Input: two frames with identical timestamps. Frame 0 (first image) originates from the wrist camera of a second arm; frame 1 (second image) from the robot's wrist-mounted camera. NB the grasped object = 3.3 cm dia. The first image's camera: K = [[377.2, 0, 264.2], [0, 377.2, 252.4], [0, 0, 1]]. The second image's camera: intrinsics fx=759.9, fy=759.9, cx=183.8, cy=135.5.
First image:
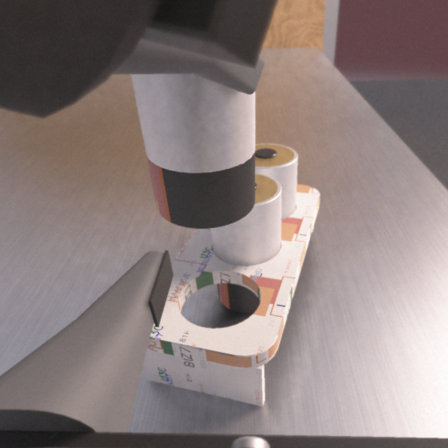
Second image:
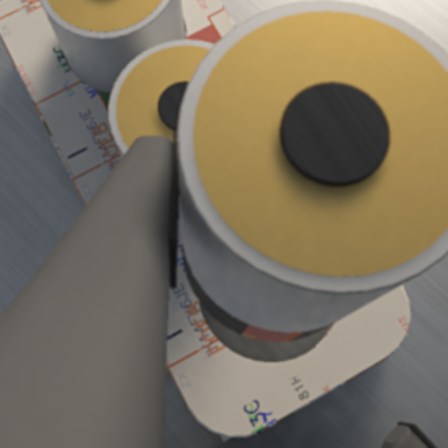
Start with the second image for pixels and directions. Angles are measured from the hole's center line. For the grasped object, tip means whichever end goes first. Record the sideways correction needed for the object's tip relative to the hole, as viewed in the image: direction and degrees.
Right, 3°
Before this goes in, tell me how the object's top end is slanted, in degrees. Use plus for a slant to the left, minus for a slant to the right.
-3°
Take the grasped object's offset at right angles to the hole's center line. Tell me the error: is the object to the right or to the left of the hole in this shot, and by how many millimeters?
To the left, 1.3 millimeters
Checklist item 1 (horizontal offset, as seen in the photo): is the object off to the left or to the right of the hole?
Left
